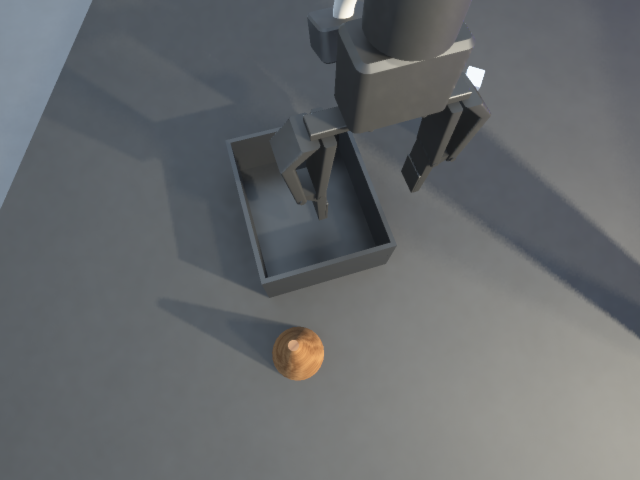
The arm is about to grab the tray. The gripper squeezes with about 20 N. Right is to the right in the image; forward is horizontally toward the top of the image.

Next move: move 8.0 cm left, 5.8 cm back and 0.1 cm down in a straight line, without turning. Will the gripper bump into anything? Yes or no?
Yes
